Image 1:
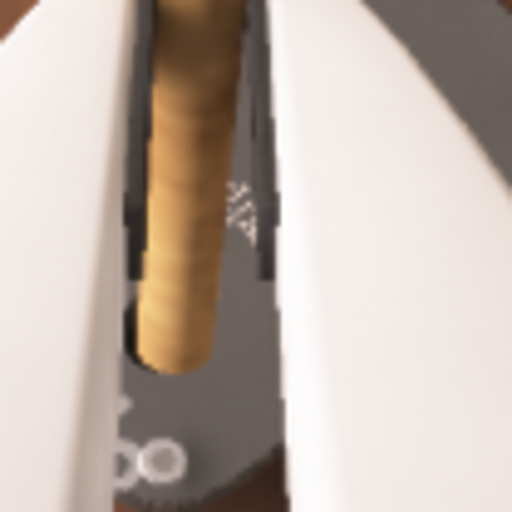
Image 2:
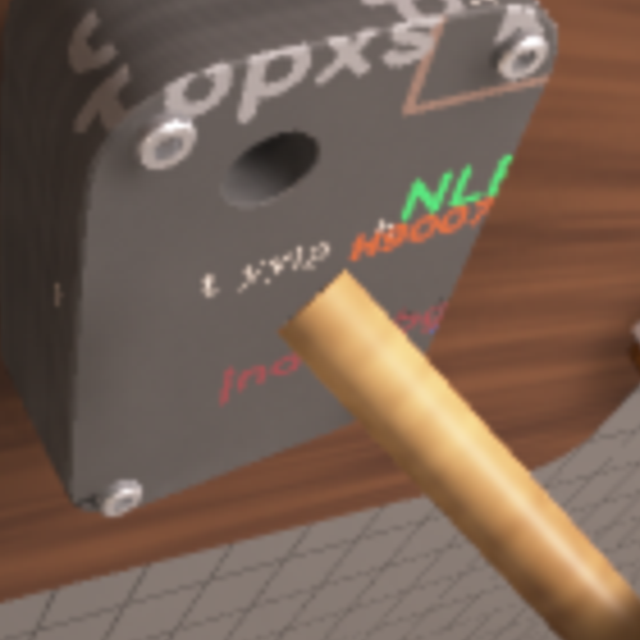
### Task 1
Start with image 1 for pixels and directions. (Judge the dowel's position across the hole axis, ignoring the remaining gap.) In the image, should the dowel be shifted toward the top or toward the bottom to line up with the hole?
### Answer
Toward the top

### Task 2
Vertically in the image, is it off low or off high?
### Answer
Low

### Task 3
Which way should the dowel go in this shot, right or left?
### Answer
It should go left.

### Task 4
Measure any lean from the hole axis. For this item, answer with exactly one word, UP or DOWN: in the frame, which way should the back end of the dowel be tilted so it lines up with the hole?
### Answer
DOWN

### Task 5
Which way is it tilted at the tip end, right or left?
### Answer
left

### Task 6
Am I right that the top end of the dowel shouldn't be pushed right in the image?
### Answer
Yes
